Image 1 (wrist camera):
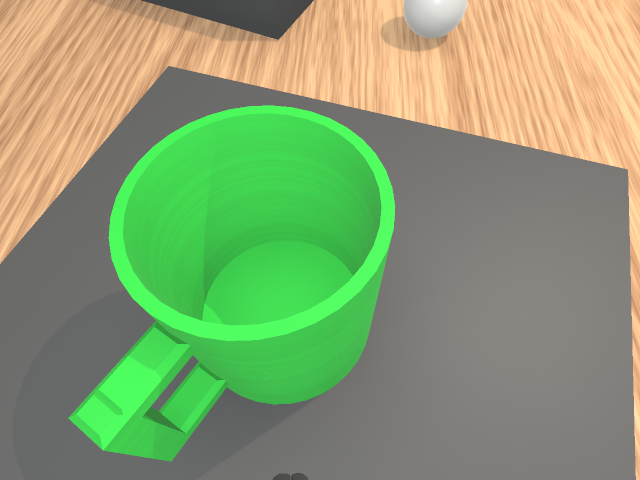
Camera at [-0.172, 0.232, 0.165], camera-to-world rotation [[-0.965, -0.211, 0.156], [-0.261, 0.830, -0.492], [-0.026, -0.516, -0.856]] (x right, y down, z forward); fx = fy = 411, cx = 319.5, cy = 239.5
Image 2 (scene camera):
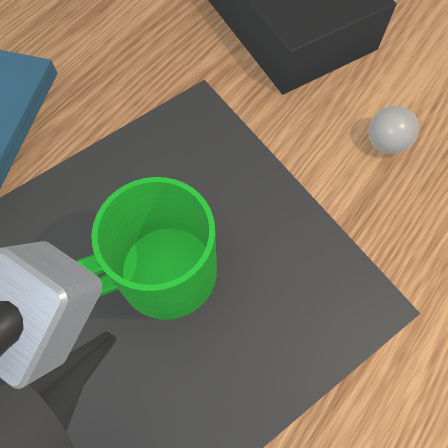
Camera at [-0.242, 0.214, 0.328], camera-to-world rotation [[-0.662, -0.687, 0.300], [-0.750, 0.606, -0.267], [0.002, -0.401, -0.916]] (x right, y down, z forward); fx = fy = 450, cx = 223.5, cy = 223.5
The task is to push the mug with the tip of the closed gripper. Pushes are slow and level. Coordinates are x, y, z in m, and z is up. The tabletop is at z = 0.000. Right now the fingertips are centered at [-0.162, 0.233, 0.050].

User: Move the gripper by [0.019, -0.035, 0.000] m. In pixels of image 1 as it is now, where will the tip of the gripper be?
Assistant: [265, 326]

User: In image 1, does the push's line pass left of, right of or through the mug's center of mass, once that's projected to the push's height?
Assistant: Through it

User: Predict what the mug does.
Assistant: It slides along with almost no turn.

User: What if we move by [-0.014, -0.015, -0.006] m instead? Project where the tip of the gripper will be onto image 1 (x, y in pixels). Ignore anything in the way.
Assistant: [358, 434]
